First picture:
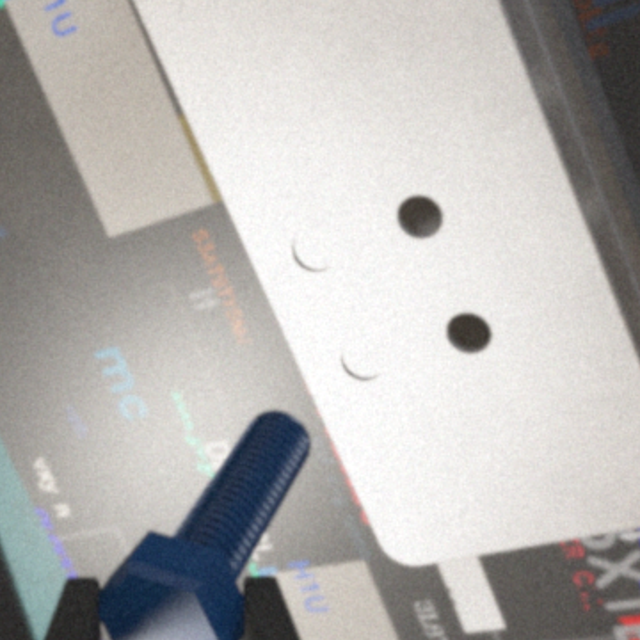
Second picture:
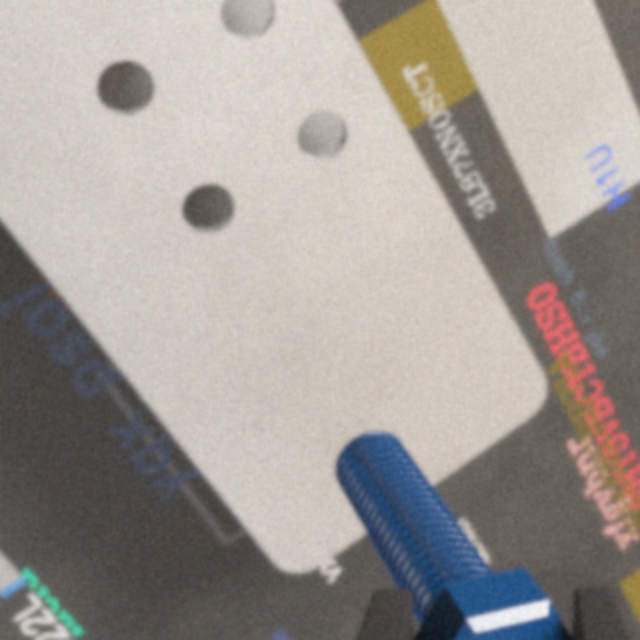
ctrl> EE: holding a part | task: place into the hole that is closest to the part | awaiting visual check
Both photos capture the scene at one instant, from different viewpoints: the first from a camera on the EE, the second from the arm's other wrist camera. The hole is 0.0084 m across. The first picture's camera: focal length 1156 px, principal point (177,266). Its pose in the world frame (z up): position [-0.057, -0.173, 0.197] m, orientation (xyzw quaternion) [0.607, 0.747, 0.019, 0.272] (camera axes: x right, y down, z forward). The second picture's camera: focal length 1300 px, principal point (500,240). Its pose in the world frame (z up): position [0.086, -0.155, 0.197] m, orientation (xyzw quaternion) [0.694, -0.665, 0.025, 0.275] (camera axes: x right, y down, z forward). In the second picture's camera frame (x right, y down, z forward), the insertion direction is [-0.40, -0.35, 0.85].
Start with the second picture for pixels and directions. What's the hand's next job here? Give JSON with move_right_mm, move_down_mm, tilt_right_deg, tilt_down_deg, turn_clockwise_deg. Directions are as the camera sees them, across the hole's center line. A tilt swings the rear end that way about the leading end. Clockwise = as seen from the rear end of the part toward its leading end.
{"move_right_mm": 0.1, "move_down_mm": -0.1, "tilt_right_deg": 0, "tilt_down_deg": 0, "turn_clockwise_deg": 0}
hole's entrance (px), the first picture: (419,217)
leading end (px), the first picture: (279,438)
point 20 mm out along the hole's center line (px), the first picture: (394,257)
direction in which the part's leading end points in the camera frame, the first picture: [0.38, -0.36, 0.85]
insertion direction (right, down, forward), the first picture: [0.38, -0.36, 0.85]
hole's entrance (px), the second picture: (208,208)
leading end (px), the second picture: (369,462)
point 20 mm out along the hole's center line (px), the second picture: (237,254)
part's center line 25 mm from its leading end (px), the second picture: (458,601)
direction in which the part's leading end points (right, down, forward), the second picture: [-0.40, -0.35, 0.85]
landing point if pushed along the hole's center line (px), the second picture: (208,209)
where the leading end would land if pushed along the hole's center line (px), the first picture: (420,216)
